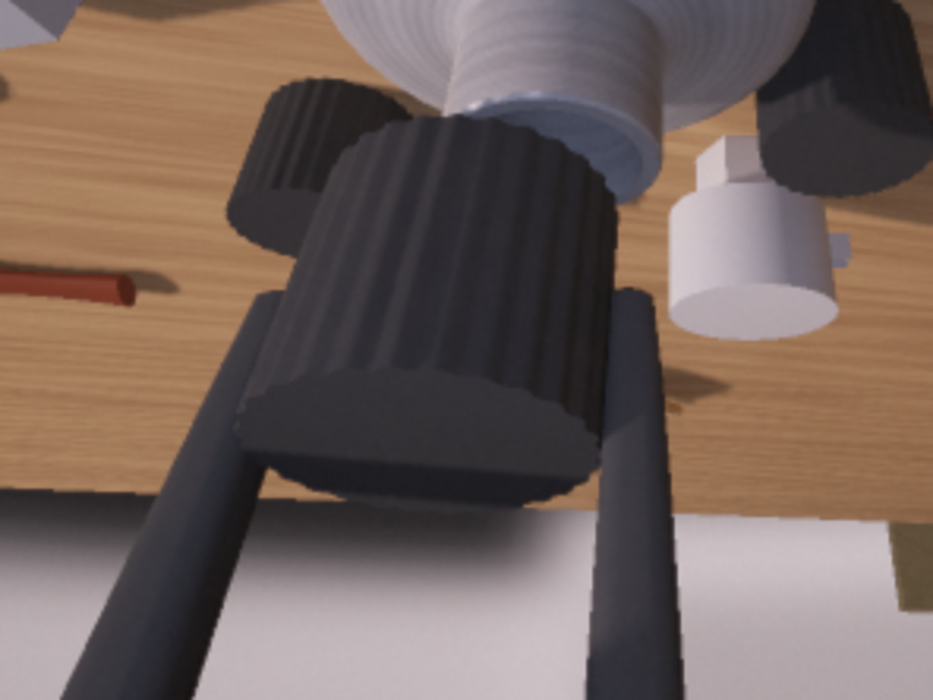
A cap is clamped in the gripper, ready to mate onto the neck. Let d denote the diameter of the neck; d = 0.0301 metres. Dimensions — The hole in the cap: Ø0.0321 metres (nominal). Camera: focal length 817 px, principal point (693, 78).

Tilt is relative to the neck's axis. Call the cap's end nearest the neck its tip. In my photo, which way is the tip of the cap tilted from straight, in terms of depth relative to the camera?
Away from the camera

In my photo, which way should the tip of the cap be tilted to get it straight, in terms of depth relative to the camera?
Toward the camera

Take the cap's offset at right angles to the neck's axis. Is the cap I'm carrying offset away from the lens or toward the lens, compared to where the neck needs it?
It's offset away from the lens.

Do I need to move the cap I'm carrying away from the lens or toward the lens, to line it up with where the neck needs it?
I need to move it toward the lens.

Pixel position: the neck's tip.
(551, 163)

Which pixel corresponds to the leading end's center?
(477, 211)

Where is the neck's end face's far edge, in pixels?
(541, 214)

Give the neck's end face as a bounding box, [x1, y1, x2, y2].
[441, 99, 658, 215]

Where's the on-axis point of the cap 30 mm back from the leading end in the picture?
(425, 446)

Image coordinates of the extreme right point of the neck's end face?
(656, 175)

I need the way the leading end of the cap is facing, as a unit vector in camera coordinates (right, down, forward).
[-0.01, -0.70, 0.72]

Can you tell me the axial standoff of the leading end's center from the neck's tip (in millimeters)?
7.1 mm

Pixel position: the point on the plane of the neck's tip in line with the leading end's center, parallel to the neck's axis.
(485, 164)

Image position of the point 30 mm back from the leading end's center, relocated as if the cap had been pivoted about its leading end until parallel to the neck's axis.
(435, 459)
